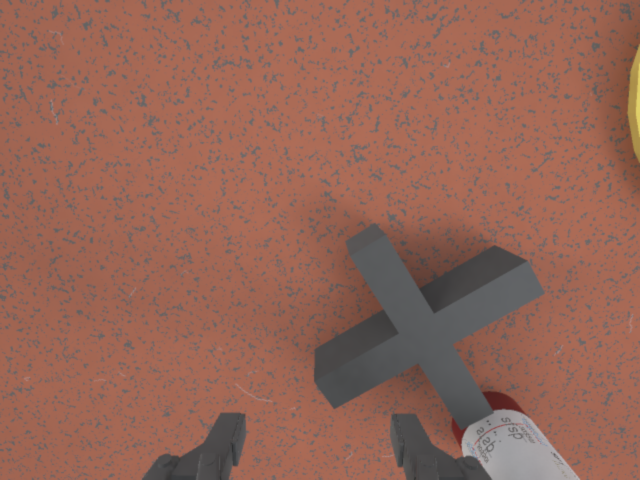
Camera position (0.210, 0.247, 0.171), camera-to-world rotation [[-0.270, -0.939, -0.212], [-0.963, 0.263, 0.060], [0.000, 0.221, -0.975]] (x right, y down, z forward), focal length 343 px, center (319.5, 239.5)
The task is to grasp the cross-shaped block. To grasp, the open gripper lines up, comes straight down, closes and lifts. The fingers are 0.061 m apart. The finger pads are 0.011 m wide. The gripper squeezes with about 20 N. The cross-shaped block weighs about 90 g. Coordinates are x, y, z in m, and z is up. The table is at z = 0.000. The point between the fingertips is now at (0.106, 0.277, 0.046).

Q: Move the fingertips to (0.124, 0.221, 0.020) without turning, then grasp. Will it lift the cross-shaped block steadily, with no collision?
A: Yes.
